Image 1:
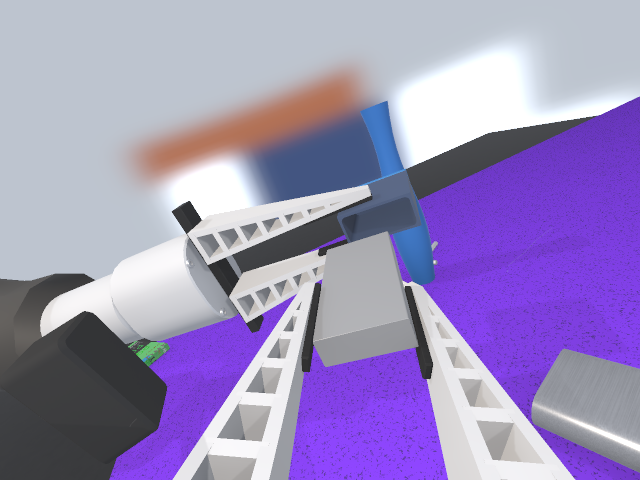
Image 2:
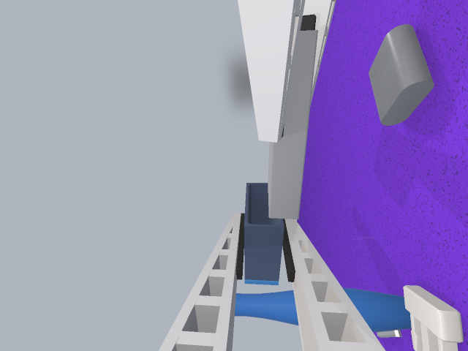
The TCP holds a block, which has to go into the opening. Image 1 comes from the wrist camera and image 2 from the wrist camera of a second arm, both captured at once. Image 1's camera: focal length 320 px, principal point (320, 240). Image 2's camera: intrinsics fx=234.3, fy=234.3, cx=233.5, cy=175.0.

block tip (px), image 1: (360, 250)
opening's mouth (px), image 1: (378, 221)
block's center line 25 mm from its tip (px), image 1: (361, 278)
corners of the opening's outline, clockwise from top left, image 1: (340, 218), (408, 195), (418, 223), (351, 244)
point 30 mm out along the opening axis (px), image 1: (376, 251)
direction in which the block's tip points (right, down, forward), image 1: [0.09, -0.43, 0.90]
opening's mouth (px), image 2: (262, 201)
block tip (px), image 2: (281, 199)
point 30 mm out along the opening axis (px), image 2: (264, 147)
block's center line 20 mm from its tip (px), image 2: (283, 156)
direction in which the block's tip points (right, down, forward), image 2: [0.03, 0.91, 0.41]
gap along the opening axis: 10.1 mm
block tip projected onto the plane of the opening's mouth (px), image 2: (279, 216)
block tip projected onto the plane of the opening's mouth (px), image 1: (361, 241)
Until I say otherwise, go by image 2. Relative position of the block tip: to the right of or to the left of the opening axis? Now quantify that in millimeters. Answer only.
right, 8.6 mm
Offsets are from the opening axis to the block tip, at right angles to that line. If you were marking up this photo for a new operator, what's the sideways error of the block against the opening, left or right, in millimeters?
Right, 8.6 mm
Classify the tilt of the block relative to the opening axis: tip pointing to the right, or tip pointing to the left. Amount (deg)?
right, 1 degree
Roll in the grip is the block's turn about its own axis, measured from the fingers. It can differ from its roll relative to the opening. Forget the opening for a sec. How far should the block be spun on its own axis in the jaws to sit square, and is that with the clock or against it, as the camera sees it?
21 degrees with the clock
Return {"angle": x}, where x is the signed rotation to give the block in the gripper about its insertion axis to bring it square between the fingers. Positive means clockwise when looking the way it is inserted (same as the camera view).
{"angle": 21}
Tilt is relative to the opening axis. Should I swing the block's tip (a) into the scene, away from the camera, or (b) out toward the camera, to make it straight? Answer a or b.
a
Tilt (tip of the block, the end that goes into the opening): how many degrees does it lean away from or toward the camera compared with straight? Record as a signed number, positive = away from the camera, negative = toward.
-5°
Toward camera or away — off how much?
10.7 mm toward the camera.
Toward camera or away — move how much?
10.7 mm away from the camera.
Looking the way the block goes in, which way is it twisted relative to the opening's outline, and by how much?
Clockwise, 2°
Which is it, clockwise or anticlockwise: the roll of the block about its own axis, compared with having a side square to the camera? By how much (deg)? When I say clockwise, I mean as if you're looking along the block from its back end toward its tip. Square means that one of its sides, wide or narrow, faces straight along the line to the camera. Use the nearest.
anticlockwise, 5 degrees
